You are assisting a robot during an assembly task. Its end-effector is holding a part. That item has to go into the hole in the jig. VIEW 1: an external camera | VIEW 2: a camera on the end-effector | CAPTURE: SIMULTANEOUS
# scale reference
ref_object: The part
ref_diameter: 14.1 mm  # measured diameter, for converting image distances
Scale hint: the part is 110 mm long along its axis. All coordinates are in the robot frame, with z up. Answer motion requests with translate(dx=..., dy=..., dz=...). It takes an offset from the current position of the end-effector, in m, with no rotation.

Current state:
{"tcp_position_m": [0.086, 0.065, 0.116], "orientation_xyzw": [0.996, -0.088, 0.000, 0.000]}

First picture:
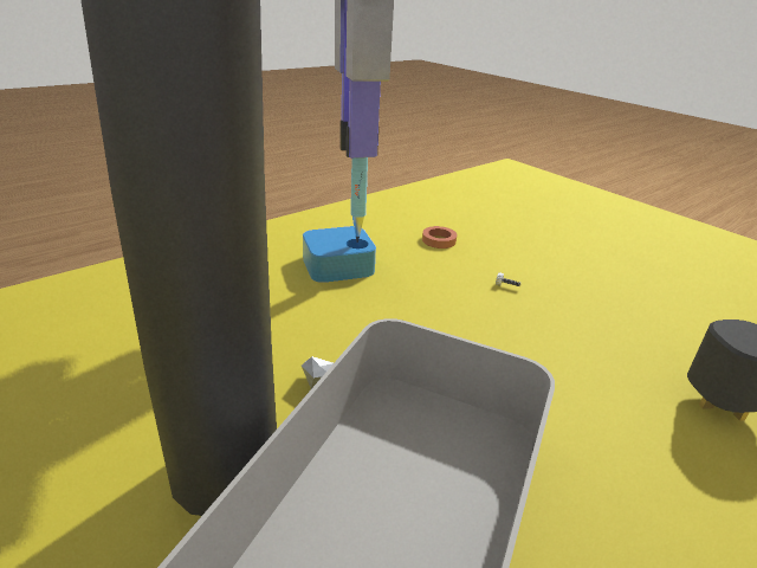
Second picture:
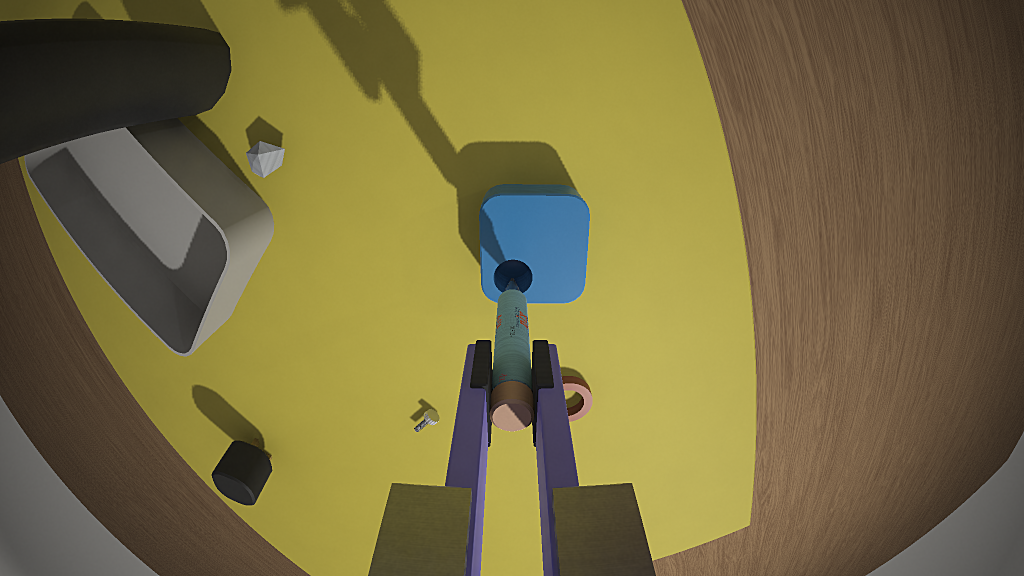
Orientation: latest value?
[0.996, -0.088, 0.000, 0.000]

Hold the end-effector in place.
translate(dx=0.000, dy=0.000, dz=0.000)
